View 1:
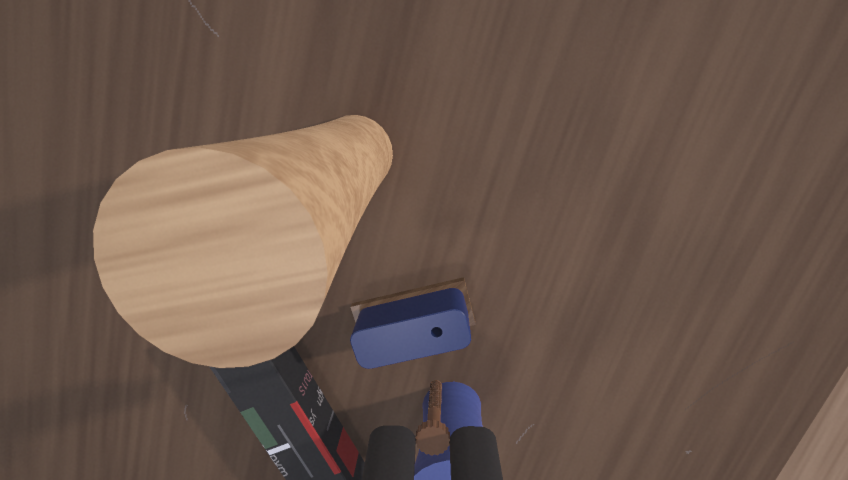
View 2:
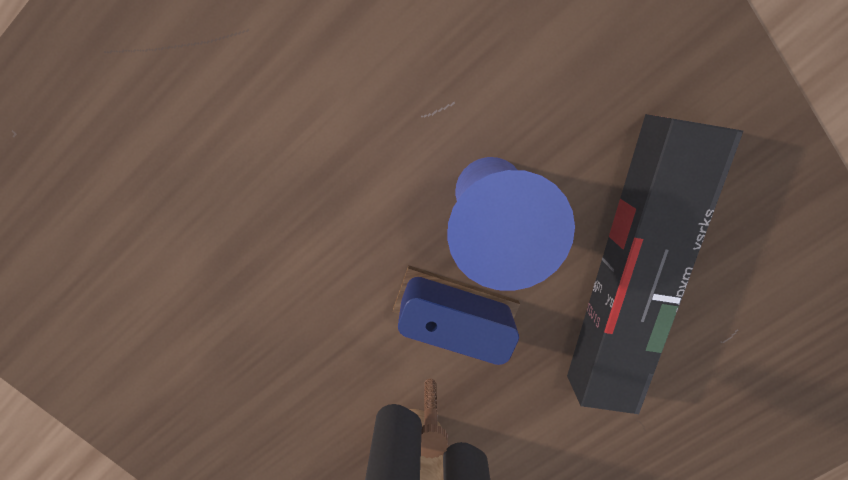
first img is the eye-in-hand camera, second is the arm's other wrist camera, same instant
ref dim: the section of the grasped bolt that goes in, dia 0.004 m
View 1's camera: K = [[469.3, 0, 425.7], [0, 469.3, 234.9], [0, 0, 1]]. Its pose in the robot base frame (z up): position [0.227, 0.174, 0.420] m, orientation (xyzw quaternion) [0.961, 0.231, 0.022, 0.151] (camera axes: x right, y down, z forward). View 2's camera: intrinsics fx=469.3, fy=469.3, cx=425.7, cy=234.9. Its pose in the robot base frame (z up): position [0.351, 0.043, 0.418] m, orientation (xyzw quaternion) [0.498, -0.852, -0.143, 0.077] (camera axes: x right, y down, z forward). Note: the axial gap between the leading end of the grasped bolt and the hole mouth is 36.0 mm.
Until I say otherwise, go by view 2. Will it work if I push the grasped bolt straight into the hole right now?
Yes. It's lined up and straight, so guide it straight in.
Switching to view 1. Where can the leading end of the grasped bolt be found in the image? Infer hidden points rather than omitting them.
(436, 384)
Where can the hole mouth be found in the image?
(436, 332)
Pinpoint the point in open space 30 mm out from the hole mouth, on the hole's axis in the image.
(436, 375)
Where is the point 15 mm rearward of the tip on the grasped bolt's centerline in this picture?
(434, 414)
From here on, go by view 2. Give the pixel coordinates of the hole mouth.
(431, 326)
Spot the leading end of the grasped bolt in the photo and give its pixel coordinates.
(430, 383)
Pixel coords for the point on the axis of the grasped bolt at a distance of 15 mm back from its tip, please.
(430, 415)
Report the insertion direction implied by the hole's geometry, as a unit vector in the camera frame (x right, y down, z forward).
[0.01, -0.32, 0.95]
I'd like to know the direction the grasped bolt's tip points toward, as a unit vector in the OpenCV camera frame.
[0.00, -0.35, 0.94]
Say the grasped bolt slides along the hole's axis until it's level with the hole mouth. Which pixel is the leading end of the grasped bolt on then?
(430, 327)
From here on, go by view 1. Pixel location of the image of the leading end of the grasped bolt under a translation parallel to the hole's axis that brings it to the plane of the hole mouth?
(436, 330)
